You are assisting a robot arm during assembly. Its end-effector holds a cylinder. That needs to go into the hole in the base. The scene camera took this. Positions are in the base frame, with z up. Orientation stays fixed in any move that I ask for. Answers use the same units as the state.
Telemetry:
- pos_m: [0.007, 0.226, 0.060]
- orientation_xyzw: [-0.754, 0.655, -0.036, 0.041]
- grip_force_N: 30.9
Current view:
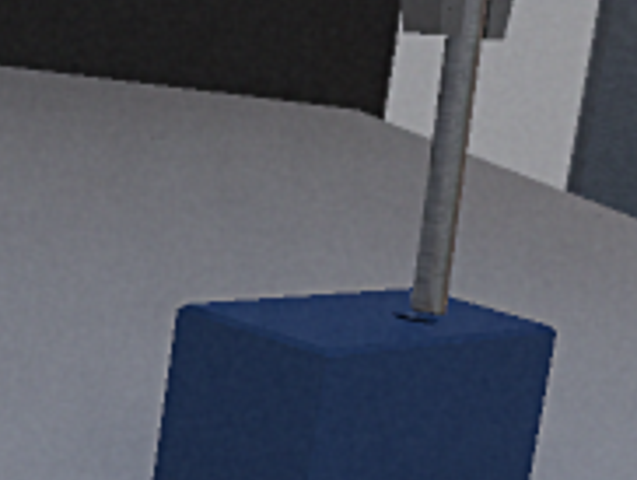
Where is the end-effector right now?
[0.007, 0.226, 0.060]
